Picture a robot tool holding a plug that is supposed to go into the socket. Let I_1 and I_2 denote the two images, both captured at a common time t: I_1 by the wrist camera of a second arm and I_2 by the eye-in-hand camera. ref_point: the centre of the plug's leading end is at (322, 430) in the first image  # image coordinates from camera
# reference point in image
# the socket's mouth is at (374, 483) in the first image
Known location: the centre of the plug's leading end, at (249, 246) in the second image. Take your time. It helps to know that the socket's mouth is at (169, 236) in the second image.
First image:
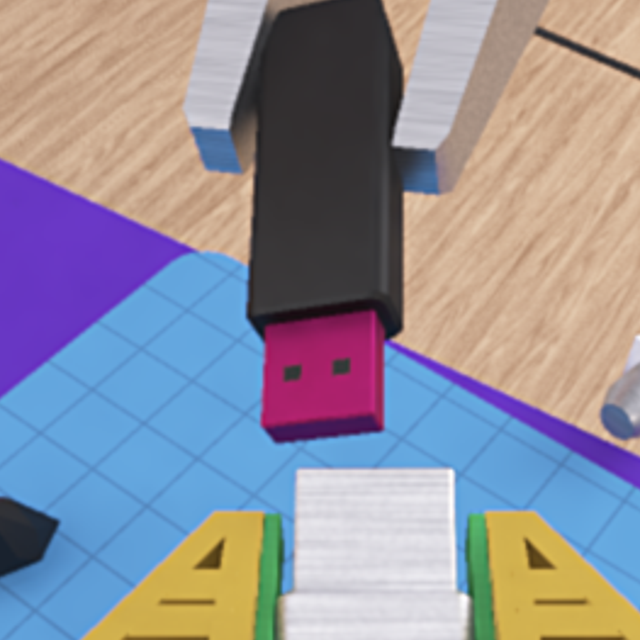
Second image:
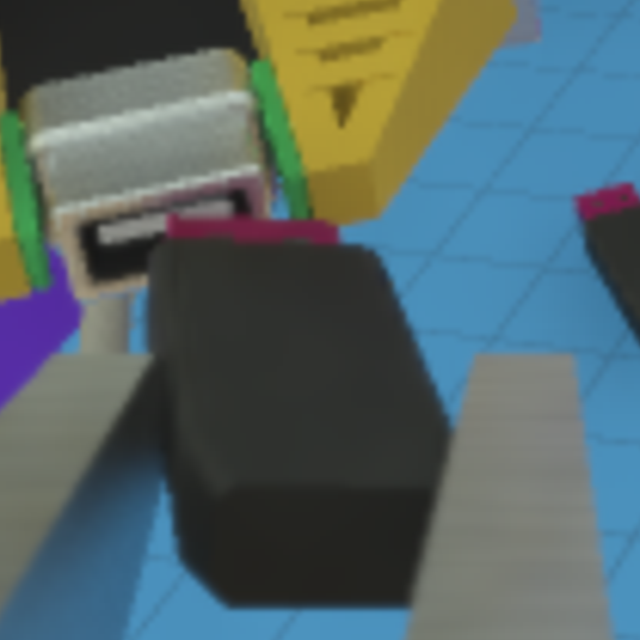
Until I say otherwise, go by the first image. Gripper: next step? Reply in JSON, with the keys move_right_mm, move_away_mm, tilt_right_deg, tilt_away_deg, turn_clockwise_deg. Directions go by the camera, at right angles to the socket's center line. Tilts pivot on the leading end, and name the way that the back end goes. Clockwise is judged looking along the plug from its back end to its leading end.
{"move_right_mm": 5.4, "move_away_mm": 0.0, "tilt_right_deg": 0, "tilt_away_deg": 3, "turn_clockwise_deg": -15}

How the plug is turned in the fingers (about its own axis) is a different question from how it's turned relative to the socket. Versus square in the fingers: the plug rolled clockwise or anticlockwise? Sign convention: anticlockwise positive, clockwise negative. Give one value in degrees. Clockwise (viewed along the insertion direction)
-7

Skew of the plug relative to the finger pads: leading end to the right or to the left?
right
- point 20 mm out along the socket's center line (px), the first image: (374, 315)
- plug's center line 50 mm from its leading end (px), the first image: (333, 45)
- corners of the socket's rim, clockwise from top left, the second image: (74, 223), (247, 186), (261, 249), (91, 286)
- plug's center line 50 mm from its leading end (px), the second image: (327, 525)
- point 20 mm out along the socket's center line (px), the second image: (192, 339)
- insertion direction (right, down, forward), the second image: [-0.25, -0.40, 0.88]
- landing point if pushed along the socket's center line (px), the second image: (241, 218)
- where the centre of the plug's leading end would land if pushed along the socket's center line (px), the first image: (321, 482)
